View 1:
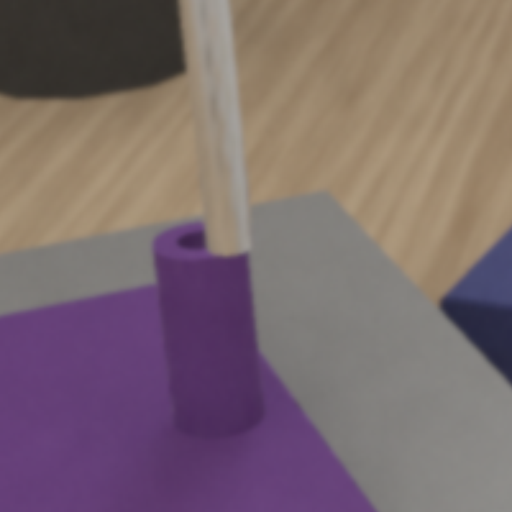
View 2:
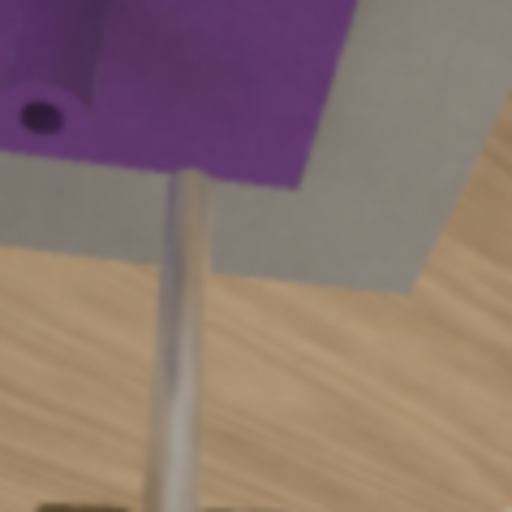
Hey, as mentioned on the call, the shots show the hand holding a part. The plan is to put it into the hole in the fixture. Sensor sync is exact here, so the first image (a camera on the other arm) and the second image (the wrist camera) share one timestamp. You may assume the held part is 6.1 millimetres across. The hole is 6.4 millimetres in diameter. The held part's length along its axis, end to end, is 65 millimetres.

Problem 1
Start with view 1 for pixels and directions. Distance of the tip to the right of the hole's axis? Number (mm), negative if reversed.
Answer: 4.0
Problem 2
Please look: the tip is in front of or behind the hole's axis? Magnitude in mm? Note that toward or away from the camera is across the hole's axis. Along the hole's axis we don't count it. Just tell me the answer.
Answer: 20.4 mm in front
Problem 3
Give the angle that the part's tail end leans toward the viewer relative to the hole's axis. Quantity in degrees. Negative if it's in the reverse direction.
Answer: 0
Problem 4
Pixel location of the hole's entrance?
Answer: (199, 240)
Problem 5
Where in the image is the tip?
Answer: (230, 245)
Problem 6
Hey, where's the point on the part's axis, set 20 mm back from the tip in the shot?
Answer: (215, 99)
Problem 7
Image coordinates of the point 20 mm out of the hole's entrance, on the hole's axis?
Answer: (184, 104)
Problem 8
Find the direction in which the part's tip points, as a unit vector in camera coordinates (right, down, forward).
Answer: [0.04, 0.91, 0.41]
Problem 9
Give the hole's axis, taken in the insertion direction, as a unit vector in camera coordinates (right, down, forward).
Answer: [0.04, 0.91, 0.41]
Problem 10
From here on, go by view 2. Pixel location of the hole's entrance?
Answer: (42, 118)
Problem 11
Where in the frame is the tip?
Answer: (190, 185)
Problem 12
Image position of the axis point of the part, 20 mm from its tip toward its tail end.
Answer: (182, 313)
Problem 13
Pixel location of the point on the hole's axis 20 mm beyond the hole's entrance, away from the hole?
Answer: (17, 236)
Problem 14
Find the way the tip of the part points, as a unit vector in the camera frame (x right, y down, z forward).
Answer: [0.01, -0.73, 0.69]
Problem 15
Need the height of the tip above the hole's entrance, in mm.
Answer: 7.5
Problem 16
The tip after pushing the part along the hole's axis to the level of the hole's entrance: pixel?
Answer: (193, 143)
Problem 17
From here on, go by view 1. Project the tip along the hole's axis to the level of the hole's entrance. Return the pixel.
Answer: (236, 298)
